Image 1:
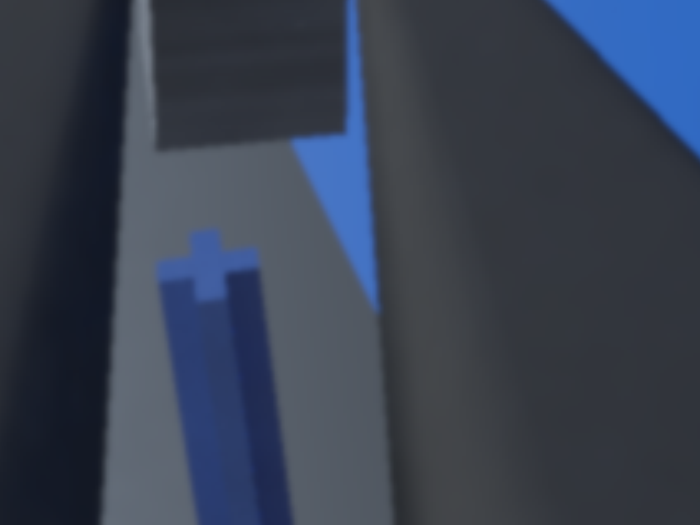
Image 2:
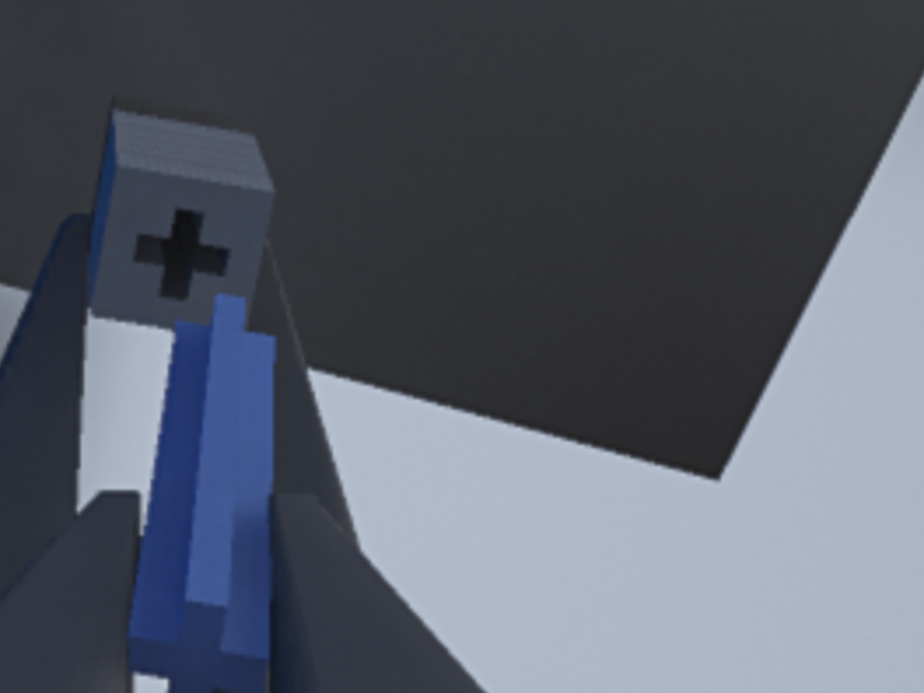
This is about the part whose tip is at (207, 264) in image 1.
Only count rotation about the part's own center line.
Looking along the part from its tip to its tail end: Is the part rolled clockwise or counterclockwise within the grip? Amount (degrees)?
9° counterclockwise

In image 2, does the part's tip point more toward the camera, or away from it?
away
